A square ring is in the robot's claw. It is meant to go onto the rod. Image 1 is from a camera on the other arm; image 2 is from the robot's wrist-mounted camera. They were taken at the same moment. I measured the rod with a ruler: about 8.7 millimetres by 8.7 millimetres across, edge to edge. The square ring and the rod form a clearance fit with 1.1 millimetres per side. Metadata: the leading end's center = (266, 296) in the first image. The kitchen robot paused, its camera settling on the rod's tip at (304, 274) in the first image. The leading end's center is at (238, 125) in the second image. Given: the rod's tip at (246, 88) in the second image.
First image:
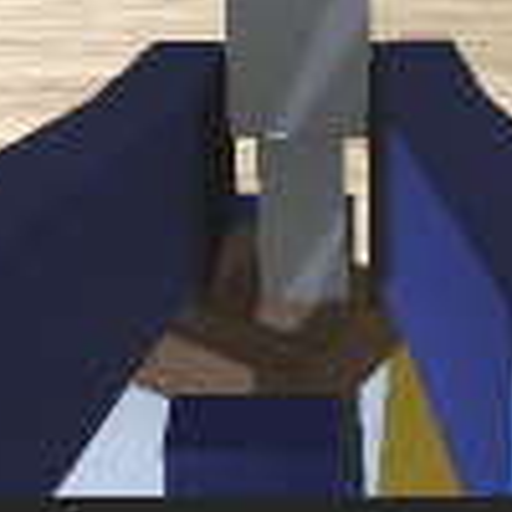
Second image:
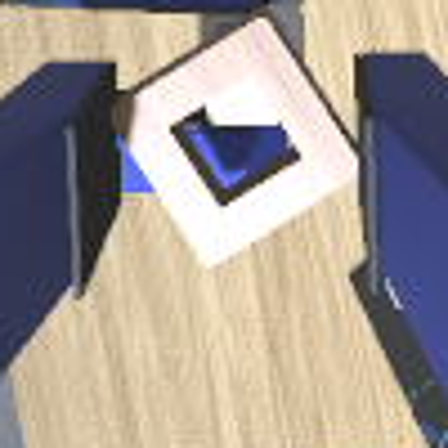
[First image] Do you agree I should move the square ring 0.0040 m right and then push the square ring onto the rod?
Not yet. Turn the square ring 33° clockwise, as seen from its rear end. Then make that move, and slide it straight on.

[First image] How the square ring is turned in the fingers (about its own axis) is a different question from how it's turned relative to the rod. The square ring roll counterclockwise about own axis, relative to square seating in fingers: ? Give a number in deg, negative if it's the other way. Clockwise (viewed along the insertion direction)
31

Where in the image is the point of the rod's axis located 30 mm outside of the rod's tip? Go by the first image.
(309, 503)

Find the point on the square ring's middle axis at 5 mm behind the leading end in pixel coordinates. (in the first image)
(268, 336)

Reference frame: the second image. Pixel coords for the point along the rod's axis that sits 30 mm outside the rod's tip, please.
(235, 151)

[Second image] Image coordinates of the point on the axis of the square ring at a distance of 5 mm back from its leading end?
(236, 135)

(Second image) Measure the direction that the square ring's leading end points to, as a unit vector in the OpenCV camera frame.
[0.02, -0.11, 0.99]

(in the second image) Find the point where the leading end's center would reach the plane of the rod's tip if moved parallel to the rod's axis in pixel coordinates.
(239, 121)

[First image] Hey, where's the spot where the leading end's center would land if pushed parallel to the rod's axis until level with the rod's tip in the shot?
(266, 279)

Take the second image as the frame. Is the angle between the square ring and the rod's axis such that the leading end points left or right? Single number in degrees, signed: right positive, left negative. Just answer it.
0

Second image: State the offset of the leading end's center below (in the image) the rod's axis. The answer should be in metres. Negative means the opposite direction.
0.0039

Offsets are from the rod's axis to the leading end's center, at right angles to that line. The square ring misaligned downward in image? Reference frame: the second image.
Yes
